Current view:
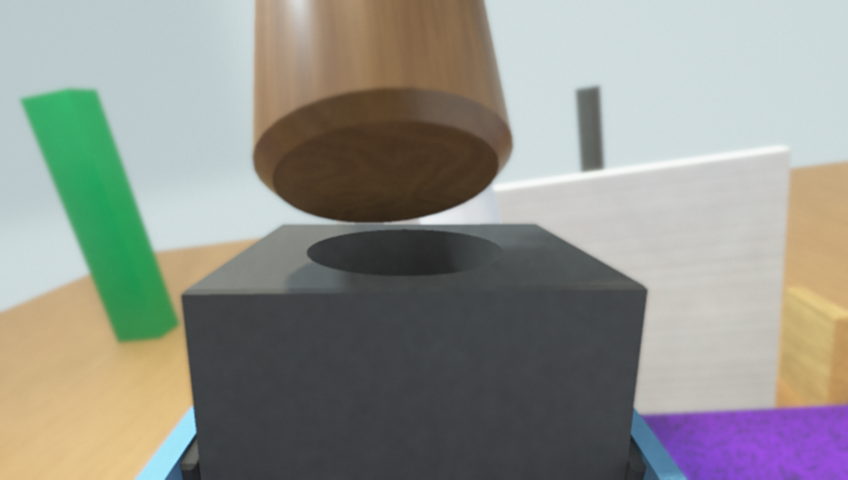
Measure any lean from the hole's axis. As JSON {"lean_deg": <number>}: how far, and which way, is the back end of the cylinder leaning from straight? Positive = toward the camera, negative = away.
{"lean_deg": -31}
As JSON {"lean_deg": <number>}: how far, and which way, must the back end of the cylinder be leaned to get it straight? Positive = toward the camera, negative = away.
{"lean_deg": 31}
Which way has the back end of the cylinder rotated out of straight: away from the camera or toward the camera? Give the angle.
Away from the camera, 31°
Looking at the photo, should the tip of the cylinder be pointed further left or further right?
It should be pointed further left.
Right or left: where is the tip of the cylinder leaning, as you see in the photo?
right
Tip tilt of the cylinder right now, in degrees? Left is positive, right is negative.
-5°
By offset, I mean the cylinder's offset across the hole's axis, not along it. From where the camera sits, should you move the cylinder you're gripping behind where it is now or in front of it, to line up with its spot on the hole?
Behind
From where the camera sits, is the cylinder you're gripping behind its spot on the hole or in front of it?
In front
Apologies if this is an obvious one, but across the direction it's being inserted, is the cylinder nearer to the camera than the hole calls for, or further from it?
nearer
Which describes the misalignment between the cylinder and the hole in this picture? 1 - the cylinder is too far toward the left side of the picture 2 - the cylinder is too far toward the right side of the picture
1
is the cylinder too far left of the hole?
yes
